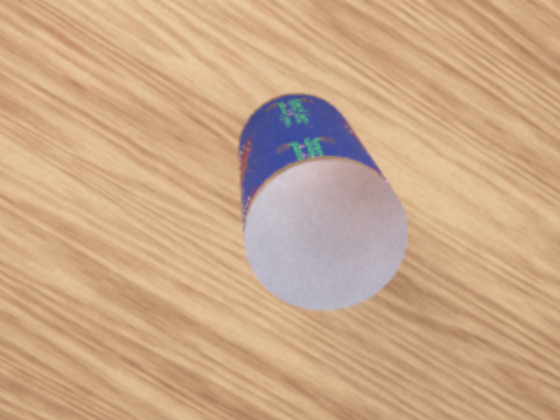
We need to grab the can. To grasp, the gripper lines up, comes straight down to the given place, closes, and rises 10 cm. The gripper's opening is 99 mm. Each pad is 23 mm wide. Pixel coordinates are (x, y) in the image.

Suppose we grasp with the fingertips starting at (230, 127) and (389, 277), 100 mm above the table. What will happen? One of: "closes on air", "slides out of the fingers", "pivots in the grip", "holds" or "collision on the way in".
holds
